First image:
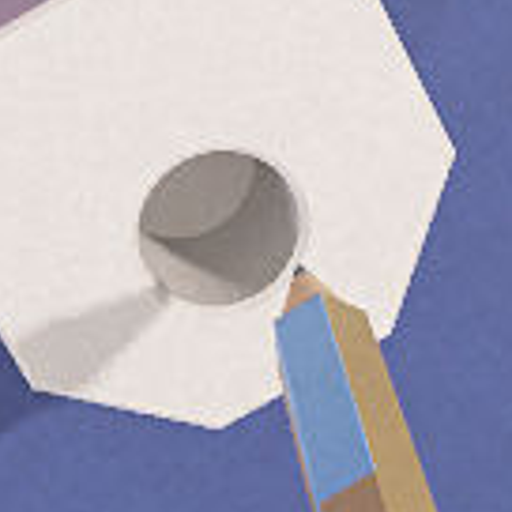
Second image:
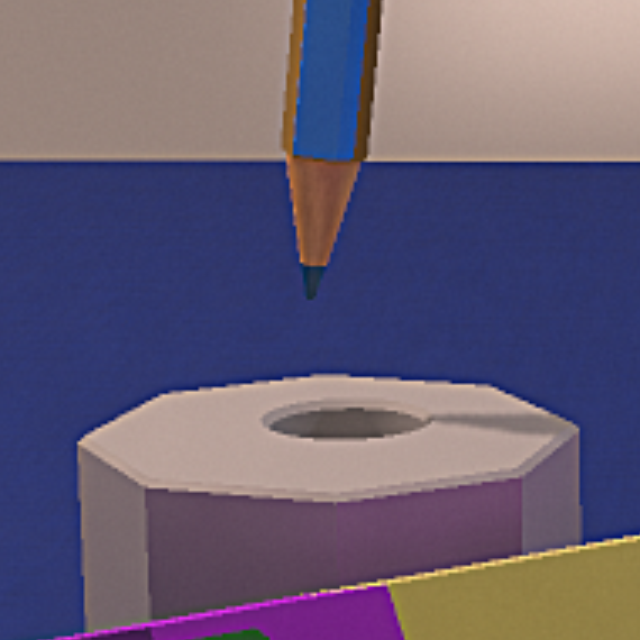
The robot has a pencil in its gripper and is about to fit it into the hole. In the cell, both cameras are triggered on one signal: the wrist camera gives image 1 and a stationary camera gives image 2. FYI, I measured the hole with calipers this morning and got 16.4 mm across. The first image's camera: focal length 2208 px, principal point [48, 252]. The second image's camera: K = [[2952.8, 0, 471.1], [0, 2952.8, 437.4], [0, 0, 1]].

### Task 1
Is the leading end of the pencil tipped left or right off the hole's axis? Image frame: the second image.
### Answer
Left

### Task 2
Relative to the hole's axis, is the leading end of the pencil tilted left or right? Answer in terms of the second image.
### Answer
Left

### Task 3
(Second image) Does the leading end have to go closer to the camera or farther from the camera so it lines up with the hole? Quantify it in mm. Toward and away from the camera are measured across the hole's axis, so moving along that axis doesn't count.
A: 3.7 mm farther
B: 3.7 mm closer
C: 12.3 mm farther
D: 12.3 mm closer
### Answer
B

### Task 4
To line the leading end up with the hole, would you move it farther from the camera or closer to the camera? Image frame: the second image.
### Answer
Closer

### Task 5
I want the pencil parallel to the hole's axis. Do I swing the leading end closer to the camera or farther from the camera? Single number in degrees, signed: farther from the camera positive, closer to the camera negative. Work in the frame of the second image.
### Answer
-3

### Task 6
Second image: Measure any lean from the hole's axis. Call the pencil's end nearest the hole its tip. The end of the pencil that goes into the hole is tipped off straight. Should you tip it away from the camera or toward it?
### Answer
toward
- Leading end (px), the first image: [300, 269]
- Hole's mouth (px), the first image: [220, 232]
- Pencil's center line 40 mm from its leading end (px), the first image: [361, 475]
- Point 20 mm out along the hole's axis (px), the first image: [264, 305]
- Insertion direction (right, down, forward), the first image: [-0.13, -0.34, 0.93]
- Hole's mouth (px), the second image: [347, 418]
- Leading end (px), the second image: [310, 298]
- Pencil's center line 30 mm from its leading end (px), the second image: [336, 16]
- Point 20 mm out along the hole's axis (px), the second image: [343, 231]
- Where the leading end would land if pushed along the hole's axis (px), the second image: [313, 411]
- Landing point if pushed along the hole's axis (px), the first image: [271, 226]

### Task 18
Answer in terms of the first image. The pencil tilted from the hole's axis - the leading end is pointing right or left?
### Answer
Right

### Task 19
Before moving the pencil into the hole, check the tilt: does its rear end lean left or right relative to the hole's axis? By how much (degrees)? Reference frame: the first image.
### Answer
Left, 7°
